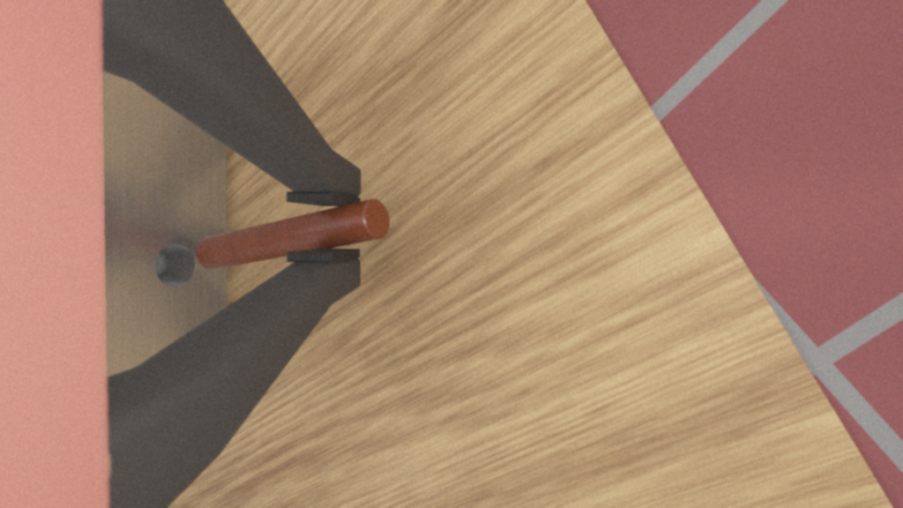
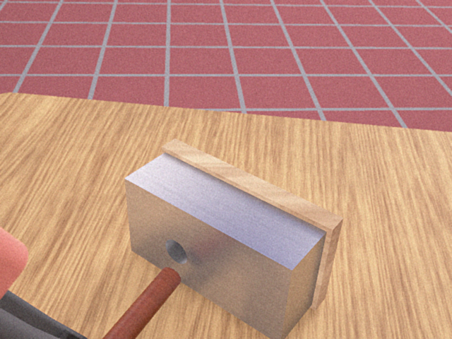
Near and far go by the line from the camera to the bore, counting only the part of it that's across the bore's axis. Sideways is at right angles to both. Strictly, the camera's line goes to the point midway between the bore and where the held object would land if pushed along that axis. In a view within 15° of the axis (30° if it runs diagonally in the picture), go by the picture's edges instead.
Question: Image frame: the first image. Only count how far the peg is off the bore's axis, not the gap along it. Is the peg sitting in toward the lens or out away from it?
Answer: out

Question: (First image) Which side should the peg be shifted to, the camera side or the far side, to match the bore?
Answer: The camera side, 6.7 mm.

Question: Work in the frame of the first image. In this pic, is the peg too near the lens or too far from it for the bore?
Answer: Too far

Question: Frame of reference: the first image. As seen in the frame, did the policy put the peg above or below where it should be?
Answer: Above

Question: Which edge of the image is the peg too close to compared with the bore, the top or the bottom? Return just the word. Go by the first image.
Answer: top

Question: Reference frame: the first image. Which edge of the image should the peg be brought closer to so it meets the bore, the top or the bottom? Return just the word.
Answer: bottom

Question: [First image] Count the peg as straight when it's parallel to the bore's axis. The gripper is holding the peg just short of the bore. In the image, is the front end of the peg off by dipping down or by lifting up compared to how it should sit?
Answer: down

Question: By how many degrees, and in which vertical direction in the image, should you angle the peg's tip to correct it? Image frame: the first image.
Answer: 9° up

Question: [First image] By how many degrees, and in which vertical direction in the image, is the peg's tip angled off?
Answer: 9° down
